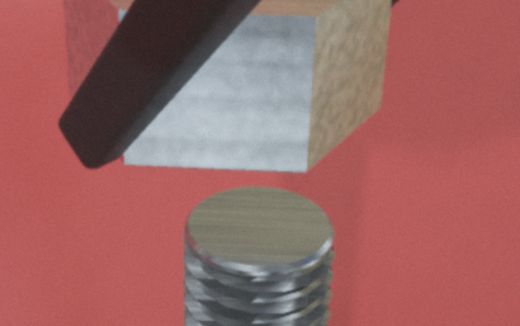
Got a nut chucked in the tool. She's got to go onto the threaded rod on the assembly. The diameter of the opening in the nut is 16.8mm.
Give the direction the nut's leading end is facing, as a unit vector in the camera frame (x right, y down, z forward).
[-0.02, 0.91, 0.41]
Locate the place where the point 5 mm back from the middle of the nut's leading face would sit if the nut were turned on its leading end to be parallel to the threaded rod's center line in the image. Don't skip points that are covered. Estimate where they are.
(225, 55)
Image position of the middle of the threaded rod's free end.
(259, 223)
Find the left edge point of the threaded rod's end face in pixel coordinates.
(188, 221)
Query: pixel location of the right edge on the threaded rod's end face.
(330, 225)
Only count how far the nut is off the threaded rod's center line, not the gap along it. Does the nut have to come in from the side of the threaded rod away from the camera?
No
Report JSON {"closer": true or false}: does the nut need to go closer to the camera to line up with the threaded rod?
{"closer": false}
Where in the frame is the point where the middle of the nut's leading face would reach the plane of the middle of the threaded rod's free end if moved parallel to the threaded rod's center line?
(222, 225)
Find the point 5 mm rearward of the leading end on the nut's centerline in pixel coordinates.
(225, 55)
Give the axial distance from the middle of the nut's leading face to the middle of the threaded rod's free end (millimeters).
13.7 mm
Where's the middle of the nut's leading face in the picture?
(224, 104)
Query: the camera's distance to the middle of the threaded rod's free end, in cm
8.8 cm
